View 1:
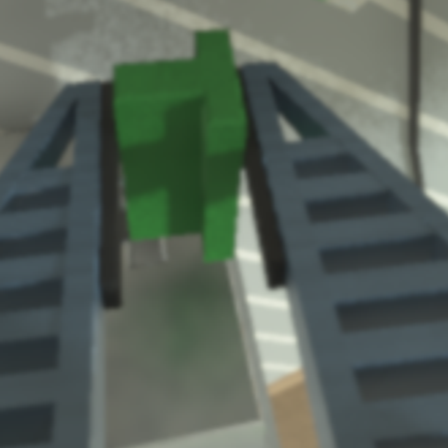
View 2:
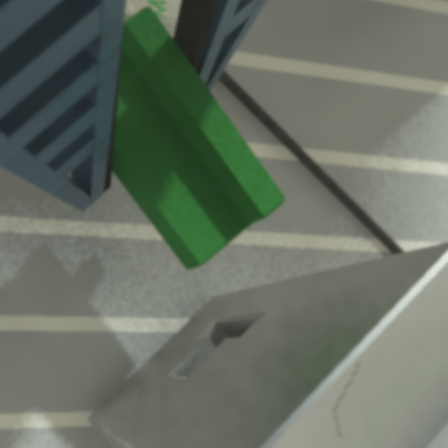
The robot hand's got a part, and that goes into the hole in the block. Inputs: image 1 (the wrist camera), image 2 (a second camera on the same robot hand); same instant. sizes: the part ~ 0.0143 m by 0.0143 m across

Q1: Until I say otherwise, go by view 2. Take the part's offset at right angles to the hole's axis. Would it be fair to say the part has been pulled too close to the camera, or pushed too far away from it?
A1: pulled
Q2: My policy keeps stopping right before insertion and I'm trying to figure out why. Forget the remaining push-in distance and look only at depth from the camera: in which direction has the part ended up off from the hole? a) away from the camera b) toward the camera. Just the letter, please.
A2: b
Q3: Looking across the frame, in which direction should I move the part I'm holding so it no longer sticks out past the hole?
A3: To the left.
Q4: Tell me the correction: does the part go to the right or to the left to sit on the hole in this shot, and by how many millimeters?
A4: To the left, 13 millimeters
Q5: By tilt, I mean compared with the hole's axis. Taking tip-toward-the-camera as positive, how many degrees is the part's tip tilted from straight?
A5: 2 degrees
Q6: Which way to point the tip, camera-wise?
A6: Away from the camera.
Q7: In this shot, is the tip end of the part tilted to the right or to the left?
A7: It's tilted to the left.
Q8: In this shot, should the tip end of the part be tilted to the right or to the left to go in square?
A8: It should be tilted to the right.
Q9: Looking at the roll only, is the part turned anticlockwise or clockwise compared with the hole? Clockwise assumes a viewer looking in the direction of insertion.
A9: Clockwise
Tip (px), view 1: (179, 219)
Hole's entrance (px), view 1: (110, 224)
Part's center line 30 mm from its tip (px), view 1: (175, 93)
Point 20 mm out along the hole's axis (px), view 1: (93, 159)
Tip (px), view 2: (228, 241)
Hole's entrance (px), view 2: (207, 345)
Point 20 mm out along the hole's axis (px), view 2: (135, 259)
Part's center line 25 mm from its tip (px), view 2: (132, 110)
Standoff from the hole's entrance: 13 mm
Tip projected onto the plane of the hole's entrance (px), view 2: (275, 301)
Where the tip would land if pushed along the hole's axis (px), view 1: (183, 257)
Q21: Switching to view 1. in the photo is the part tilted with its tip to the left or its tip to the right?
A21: left
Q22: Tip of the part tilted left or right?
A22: Left
